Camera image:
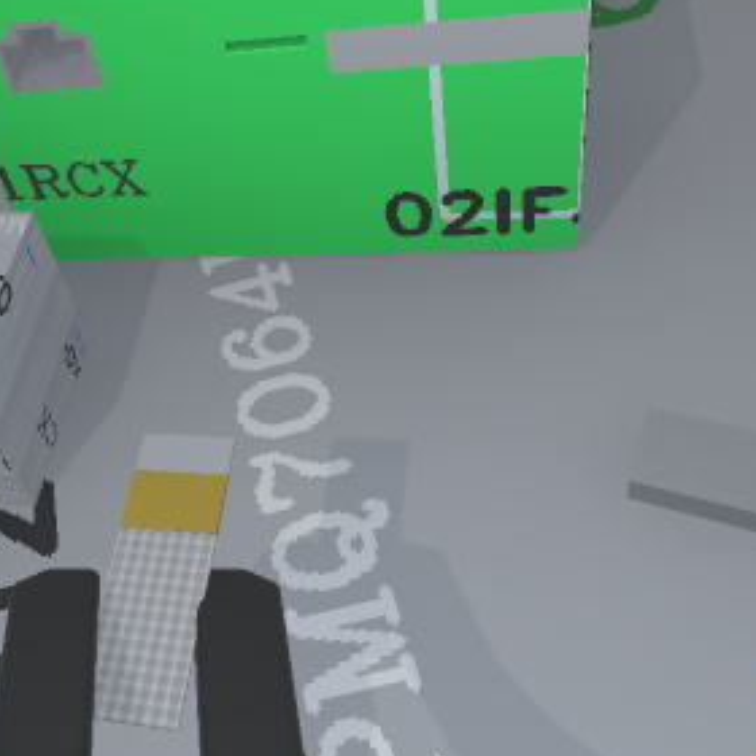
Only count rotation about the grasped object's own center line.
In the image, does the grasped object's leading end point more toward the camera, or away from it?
away
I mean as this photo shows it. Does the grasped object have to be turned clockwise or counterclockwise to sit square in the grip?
clockwise
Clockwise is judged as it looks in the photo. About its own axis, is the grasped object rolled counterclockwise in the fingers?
yes
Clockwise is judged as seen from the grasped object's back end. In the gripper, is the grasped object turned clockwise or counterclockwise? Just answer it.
counterclockwise
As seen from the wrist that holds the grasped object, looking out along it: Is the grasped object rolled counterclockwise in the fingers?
yes
